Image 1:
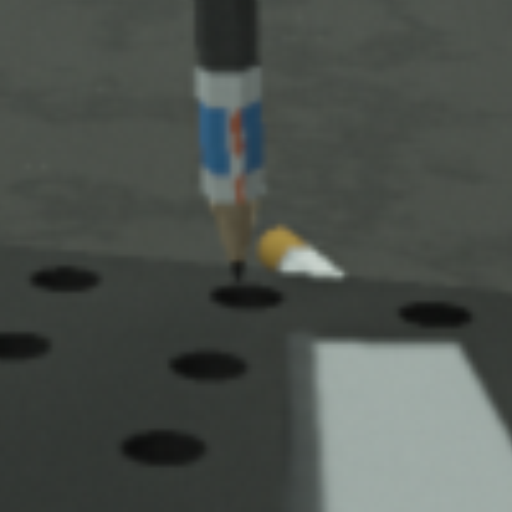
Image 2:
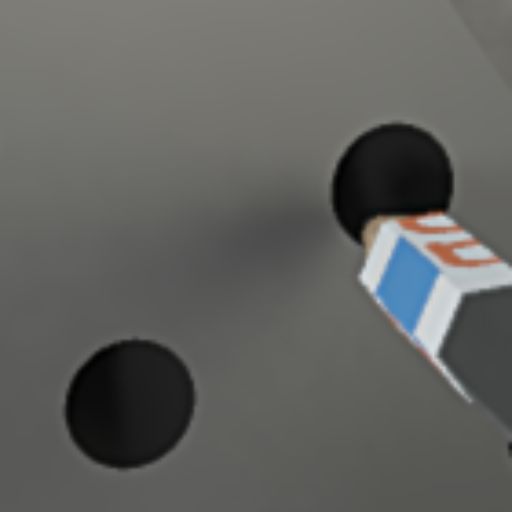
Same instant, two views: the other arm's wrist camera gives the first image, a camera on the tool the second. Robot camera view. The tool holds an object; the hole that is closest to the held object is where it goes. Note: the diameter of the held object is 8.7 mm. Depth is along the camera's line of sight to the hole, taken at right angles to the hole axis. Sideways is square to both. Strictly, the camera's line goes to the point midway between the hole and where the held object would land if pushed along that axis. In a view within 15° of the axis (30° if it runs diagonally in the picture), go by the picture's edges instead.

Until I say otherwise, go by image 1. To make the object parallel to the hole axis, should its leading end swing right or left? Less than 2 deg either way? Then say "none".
Left
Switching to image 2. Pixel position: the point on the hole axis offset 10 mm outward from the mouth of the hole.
(442, 216)
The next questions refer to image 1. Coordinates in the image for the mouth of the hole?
(246, 296)
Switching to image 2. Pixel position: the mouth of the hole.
(392, 187)
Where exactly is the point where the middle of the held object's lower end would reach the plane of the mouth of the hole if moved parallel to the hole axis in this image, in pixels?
(351, 212)
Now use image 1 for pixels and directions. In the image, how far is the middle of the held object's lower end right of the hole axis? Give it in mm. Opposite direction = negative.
-1.3
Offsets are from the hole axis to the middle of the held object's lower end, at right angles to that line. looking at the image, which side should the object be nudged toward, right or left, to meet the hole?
right
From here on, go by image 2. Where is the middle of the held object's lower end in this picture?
(369, 223)
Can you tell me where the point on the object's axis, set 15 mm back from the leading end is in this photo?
(424, 274)
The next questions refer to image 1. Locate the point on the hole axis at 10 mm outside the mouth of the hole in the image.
(249, 230)
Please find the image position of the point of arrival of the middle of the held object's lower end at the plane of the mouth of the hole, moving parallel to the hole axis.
(237, 305)
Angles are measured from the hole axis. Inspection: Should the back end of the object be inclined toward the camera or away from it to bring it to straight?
The back end should be inclined 4° away from the camera.
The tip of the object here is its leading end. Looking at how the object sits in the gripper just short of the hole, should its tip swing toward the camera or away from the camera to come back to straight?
Its tip should swing 4° toward the camera.
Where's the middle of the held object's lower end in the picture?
(238, 280)
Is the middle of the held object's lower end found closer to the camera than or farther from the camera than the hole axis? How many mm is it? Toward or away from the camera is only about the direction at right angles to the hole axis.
3.7 mm closer
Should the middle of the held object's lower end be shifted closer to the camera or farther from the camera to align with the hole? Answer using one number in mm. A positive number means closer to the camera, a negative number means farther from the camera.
-3.7
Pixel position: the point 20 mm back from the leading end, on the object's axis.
(232, 146)
